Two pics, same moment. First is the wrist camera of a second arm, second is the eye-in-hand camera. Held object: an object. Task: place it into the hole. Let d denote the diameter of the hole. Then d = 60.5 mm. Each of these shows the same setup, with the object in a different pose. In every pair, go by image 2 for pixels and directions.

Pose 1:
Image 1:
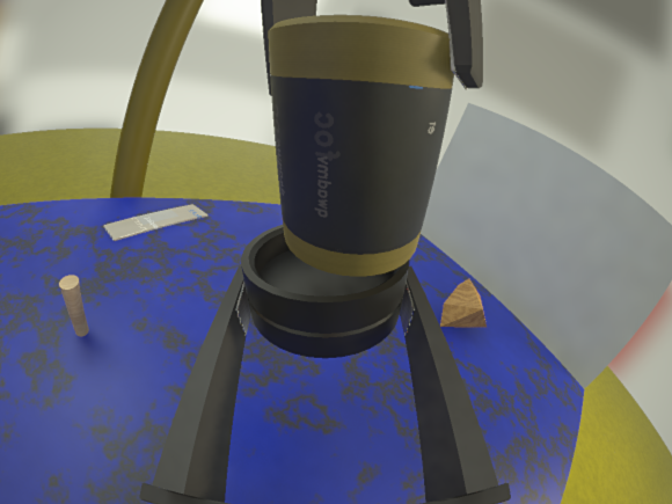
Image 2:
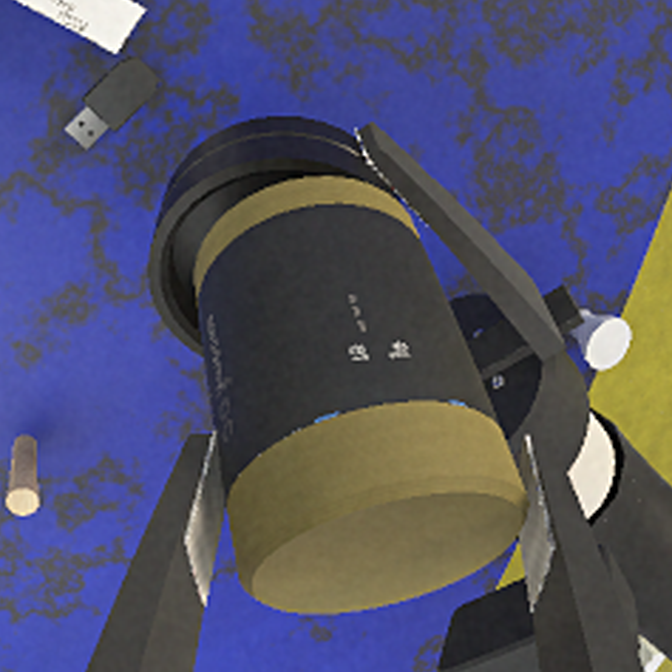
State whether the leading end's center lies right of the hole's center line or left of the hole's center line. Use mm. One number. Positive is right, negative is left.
6.6
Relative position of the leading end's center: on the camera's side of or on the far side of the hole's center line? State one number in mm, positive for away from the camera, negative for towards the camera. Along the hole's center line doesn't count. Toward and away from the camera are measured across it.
-9.2
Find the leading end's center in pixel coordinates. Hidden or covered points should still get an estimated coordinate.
(306, 263)
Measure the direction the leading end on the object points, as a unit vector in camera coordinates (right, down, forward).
[-0.23, -0.85, 0.47]

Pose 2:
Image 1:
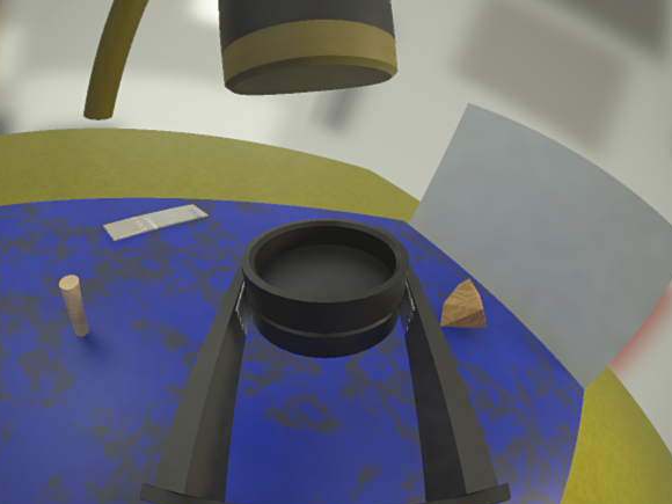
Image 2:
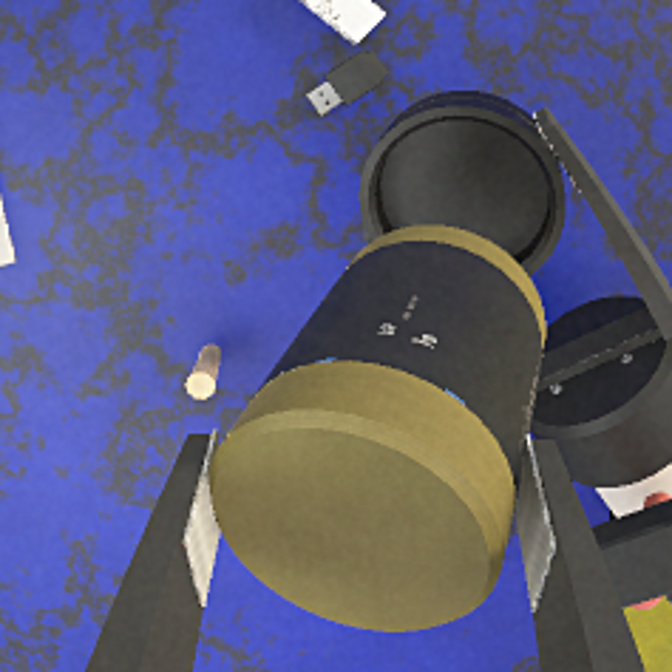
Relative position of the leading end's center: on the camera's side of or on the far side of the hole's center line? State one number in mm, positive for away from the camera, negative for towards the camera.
7.2
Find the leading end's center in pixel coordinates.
(440, 320)
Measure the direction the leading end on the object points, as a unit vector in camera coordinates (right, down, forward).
[0.30, -0.65, 0.69]

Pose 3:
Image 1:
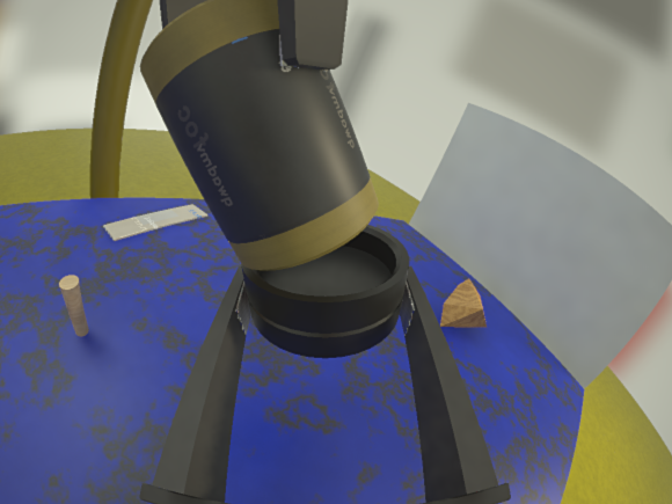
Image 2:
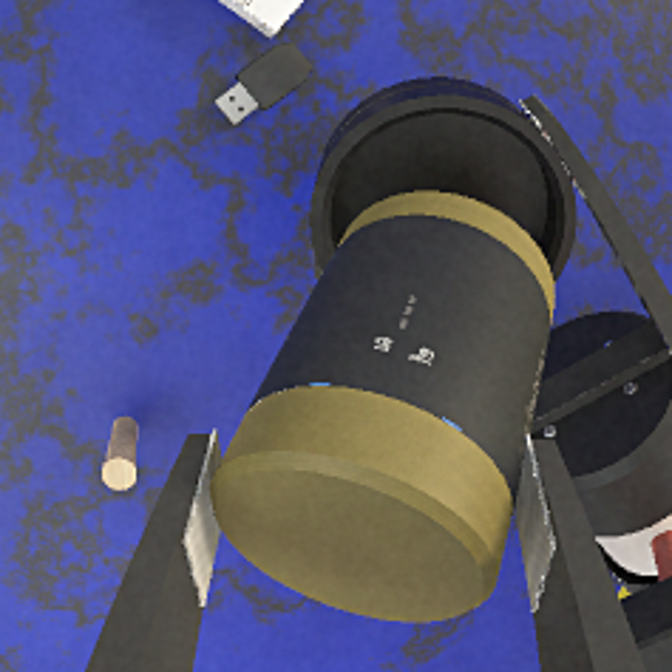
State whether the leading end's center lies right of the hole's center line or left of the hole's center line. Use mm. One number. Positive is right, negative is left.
-2.8
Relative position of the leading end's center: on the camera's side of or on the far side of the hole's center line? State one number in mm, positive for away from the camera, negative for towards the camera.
9.6
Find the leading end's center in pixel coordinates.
(445, 282)
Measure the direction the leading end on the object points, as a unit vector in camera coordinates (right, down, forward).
[0.31, -0.79, 0.54]

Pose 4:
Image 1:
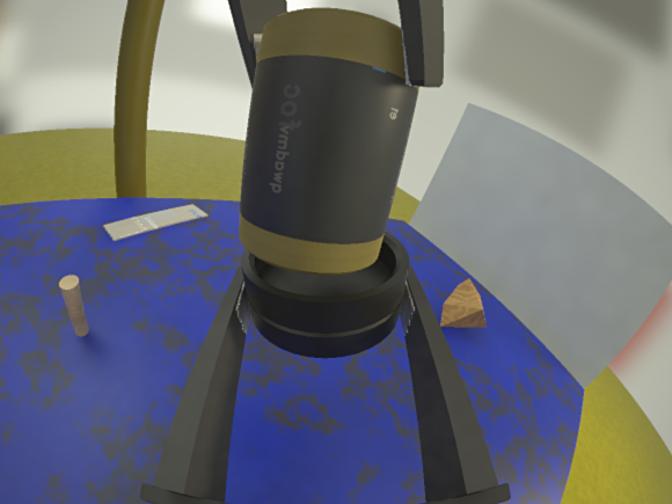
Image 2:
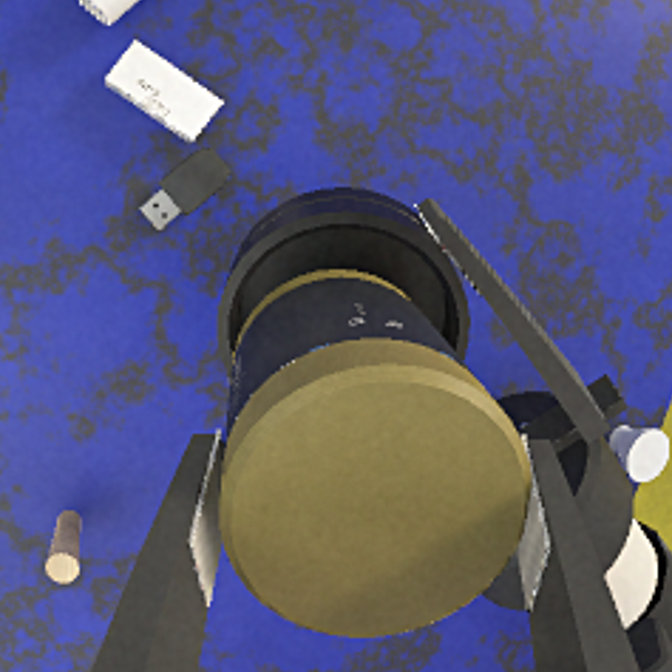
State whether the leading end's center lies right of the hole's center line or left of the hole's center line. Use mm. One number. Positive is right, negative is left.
-2.8
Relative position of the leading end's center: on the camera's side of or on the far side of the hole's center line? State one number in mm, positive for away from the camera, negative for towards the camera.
7.2
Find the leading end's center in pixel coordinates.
(334, 367)
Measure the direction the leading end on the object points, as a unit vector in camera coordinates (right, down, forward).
[-0.13, -0.47, 0.87]
